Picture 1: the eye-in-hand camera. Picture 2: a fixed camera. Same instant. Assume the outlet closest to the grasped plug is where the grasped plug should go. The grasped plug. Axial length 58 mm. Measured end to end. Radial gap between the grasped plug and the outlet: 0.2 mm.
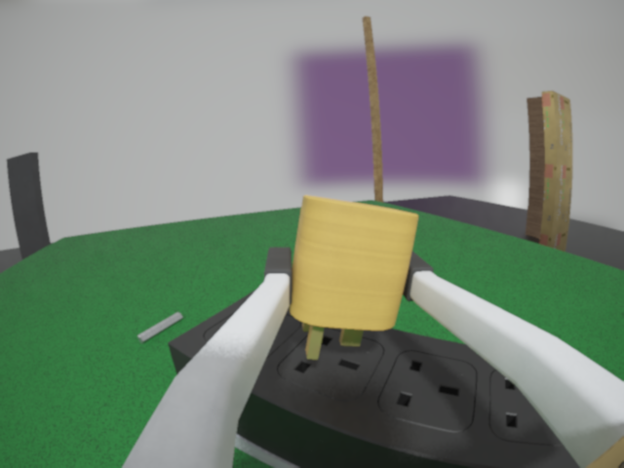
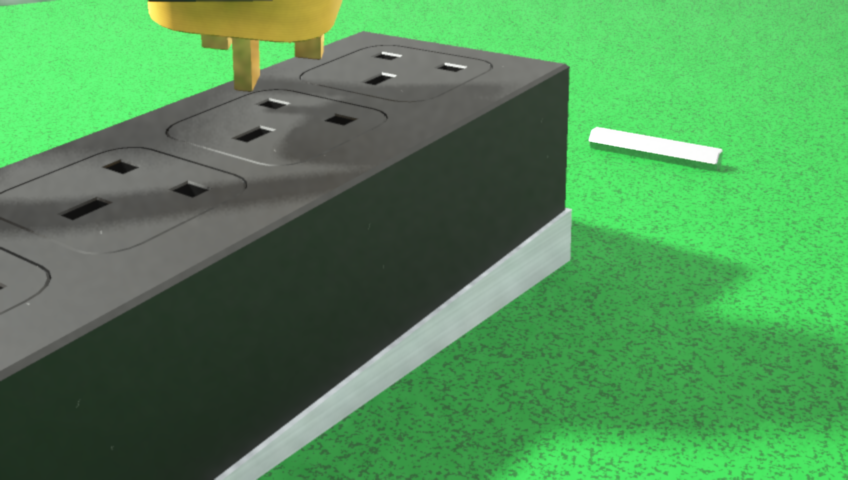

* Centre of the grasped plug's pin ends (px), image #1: (331,343)
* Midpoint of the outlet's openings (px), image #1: (333,359)
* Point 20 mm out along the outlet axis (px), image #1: (336,323)
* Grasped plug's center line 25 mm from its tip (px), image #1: (343,287)
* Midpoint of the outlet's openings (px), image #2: (276,123)
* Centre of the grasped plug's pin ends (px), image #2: (254,69)
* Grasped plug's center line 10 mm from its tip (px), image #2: (253,28)
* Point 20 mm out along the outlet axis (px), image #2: (266,39)
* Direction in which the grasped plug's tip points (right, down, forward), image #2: [-0.08, 0.80, 0.60]
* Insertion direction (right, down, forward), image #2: [0.05, 0.88, 0.47]
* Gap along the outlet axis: 12.6 mm
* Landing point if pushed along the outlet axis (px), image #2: (261,120)
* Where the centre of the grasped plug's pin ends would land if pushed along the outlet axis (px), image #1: (330,365)

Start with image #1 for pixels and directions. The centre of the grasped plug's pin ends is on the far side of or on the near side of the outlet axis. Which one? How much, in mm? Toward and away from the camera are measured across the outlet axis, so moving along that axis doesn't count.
4.4 mm to the near side

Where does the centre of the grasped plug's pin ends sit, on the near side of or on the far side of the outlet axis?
Near side

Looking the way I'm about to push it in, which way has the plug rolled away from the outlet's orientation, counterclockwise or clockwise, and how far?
Counterclockwise, 33°.

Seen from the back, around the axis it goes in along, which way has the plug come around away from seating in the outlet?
Counterclockwise

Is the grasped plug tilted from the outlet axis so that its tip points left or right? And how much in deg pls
7° left

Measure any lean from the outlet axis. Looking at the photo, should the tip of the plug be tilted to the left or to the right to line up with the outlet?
To the right.

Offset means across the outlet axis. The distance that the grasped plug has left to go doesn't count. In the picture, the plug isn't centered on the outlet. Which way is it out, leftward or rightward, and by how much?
Leftward, 1.3 mm

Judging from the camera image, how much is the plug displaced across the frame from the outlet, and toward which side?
1.3 mm toward the left

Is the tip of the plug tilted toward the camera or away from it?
toward

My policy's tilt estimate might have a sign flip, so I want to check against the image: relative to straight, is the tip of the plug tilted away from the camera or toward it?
The tip is tilted toward the camera.

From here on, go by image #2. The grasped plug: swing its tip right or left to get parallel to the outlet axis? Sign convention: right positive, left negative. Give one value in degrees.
5

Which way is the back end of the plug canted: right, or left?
It's canted right.
